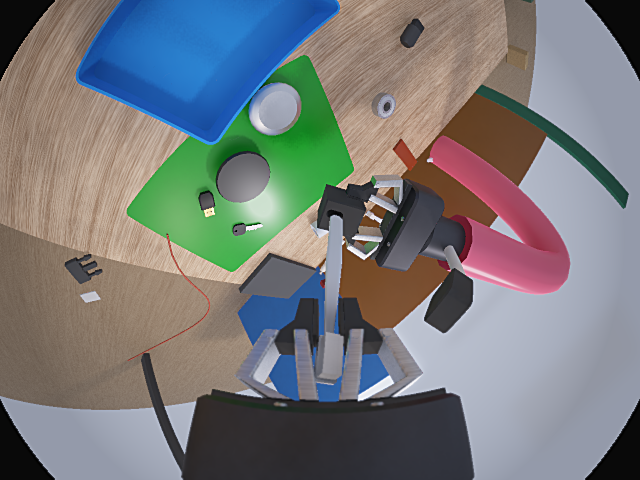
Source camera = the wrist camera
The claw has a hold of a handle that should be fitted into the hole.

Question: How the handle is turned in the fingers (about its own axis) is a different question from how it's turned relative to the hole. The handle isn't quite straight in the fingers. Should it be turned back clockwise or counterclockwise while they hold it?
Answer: It should be turned back counterclockwise, 18 degrees.
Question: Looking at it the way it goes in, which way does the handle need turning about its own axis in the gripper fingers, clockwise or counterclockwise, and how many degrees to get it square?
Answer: 18° counterclockwise
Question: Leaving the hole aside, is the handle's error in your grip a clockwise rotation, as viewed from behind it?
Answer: Yes
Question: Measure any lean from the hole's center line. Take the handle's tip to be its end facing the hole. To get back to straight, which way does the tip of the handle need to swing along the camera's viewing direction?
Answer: Away from the camera
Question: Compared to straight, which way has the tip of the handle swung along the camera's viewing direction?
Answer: Toward the camera
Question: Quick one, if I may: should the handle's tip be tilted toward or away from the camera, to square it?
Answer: Away
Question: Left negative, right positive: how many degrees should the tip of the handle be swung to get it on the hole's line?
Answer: -5°
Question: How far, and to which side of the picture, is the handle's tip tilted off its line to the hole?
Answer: 5° to the right
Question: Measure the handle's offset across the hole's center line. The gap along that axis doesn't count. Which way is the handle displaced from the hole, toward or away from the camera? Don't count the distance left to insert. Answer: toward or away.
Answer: toward
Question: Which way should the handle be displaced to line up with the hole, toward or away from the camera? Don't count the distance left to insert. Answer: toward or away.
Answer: away
